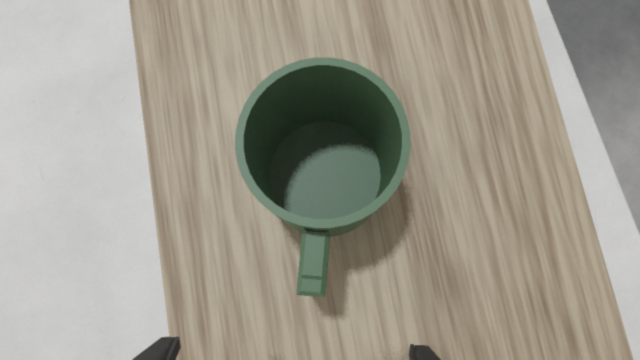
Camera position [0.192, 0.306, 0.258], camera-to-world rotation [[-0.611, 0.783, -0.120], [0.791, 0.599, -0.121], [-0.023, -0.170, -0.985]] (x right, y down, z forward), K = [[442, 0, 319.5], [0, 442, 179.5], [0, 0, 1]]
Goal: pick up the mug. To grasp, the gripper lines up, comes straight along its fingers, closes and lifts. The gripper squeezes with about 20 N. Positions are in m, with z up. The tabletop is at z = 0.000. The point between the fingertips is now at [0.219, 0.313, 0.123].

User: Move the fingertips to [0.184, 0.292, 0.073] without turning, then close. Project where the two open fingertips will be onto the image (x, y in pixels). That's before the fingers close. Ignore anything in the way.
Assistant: [237, 217] and [397, 221]

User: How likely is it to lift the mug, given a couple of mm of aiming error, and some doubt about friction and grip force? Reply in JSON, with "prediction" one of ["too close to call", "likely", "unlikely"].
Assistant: {"prediction": "unlikely"}
